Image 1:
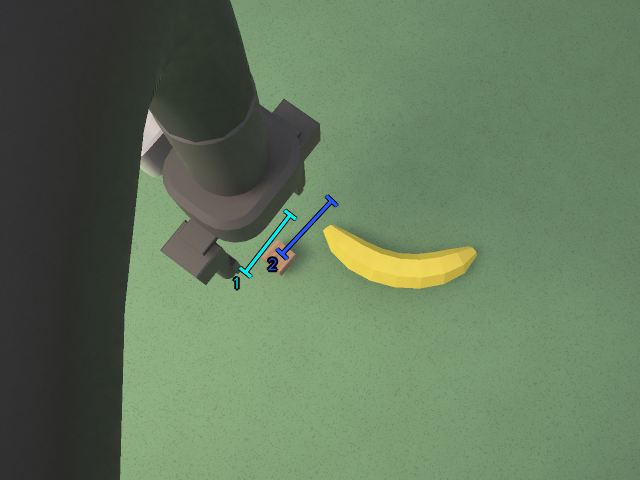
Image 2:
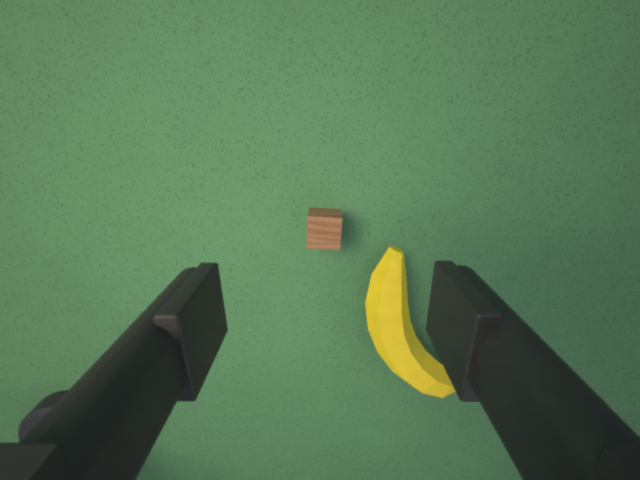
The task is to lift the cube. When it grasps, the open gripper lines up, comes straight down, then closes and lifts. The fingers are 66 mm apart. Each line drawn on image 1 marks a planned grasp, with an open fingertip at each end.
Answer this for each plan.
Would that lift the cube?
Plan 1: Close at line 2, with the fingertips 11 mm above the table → No
